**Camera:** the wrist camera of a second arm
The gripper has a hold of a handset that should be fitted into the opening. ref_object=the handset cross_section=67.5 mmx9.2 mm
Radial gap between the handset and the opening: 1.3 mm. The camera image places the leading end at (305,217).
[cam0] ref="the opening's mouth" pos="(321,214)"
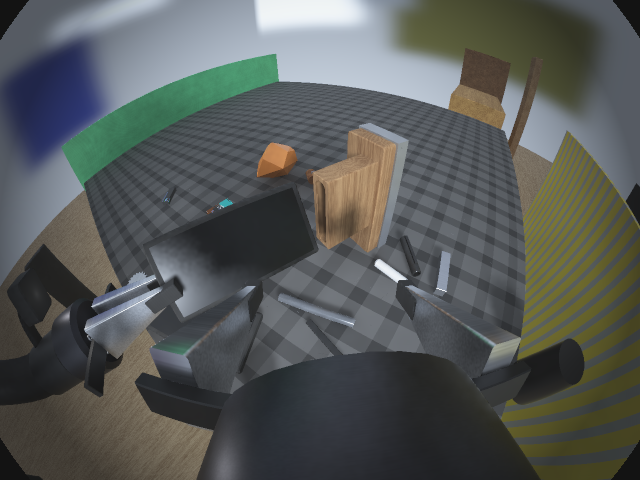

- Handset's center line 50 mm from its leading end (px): (255,239)
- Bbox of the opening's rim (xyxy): [316, 181, 325, 242]
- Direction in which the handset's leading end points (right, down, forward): [0.78, -0.40, 0.47]
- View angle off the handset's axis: 63°
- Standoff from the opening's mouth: 12.1 mm
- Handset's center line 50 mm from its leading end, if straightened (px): (255,242)
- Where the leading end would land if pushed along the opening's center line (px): (316,211)
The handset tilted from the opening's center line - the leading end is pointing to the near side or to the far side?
Far side
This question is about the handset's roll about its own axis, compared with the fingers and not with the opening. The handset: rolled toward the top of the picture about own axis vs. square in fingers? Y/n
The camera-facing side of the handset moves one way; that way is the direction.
Yes
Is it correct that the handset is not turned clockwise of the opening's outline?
Yes
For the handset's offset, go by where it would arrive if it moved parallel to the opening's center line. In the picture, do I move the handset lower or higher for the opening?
Move it lower in the picture.
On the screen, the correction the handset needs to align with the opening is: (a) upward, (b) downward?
(b) downward
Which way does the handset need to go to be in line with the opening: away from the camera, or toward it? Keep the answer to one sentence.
It needs to go toward the camera.
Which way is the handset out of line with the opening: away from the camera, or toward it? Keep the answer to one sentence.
It is out of line away from the camera.
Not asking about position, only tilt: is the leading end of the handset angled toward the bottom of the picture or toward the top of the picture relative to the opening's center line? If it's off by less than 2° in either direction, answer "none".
Down
